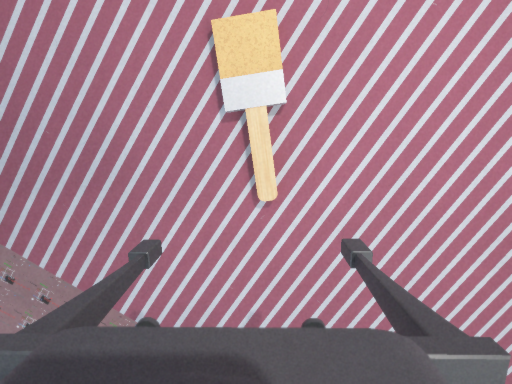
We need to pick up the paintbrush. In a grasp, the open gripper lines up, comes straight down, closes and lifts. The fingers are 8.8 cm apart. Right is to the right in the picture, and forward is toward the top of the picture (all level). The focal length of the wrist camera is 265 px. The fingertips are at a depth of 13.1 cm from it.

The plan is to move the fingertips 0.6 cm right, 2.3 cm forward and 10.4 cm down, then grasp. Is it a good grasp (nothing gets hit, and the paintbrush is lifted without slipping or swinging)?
No.

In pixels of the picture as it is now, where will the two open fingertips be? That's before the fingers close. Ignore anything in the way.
[212, 172] and [315, 171]

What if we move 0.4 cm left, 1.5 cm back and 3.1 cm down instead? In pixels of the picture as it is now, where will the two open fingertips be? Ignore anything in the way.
[175, 249] and [317, 248]

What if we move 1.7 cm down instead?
[173, 233] and [332, 232]

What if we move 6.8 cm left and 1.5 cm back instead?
[34, 272] and [202, 272]

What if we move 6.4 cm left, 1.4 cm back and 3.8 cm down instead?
[89, 242] and [222, 241]
